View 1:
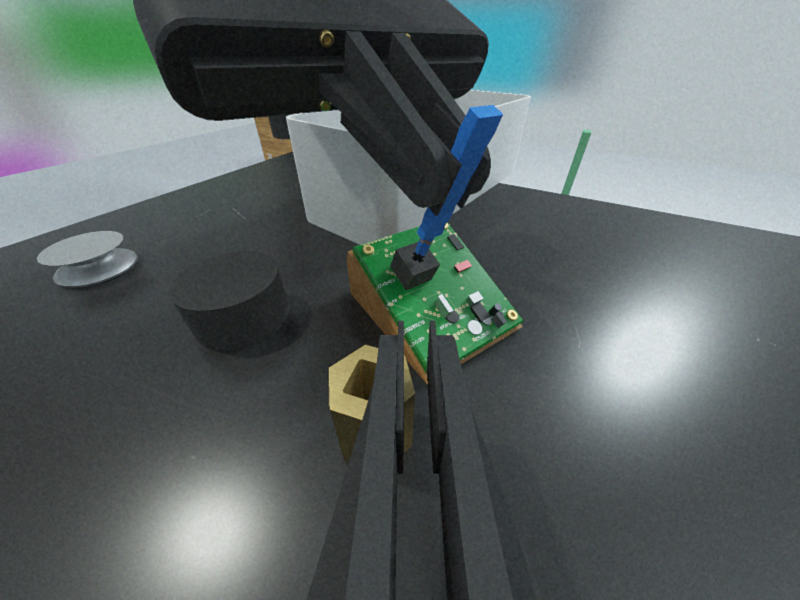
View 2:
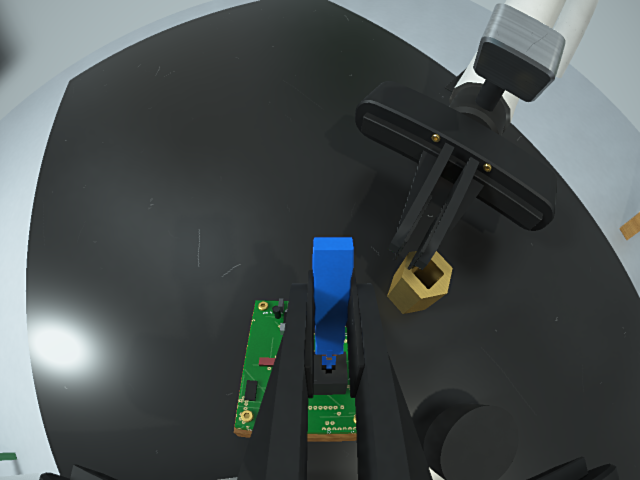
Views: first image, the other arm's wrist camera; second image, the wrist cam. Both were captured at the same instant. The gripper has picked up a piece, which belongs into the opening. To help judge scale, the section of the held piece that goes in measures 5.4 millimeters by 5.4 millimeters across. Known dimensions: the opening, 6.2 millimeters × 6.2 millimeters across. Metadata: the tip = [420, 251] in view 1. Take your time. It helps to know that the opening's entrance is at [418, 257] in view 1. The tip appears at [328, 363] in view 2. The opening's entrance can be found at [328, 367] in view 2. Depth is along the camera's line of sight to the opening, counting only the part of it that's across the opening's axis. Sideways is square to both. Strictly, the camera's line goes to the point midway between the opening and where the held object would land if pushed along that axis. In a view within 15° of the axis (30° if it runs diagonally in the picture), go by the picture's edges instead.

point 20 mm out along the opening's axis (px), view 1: [431, 228]
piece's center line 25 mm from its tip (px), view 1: [439, 212]
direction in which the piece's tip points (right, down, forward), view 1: [-0.24, 0.50, 0.83]
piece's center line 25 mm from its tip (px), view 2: [330, 331]
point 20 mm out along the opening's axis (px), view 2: [329, 344]
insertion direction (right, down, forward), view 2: [0.01, 0.77, 0.64]
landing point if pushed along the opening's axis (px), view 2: [328, 367]
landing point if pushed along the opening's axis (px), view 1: [418, 257]
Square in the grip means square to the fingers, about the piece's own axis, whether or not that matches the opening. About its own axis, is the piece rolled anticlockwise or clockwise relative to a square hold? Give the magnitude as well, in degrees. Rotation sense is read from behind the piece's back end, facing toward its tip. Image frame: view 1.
0°
